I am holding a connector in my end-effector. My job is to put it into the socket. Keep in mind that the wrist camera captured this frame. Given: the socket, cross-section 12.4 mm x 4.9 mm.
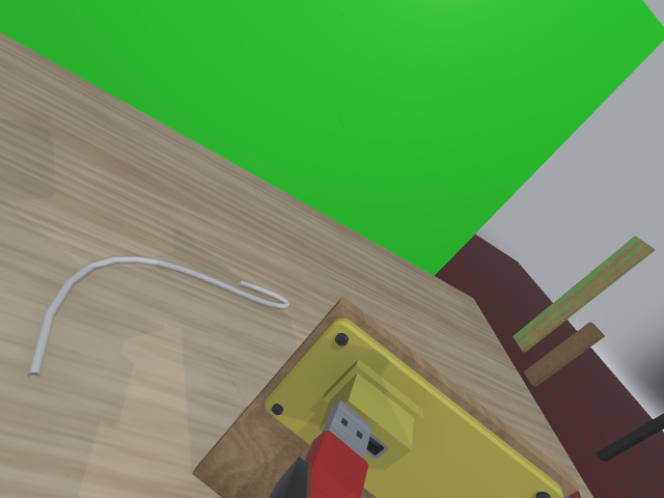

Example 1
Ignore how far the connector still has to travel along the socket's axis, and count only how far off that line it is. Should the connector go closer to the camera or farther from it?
Farther
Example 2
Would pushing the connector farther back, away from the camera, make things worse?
No
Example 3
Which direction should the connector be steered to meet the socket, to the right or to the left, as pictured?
It should be steered to the right.
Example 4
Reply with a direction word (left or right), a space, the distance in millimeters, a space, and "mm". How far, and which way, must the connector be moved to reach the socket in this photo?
right 4.9 mm
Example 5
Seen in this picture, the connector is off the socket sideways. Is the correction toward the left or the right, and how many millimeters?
Toward the right, 4.9 mm
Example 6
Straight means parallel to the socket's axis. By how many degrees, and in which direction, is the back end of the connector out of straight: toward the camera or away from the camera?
3°, away from the camera
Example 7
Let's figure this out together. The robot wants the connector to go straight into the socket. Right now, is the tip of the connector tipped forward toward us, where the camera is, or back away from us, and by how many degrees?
Forward toward us, 3 degrees.
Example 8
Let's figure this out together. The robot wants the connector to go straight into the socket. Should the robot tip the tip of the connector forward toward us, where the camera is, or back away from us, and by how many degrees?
Back away from us, 3 degrees.
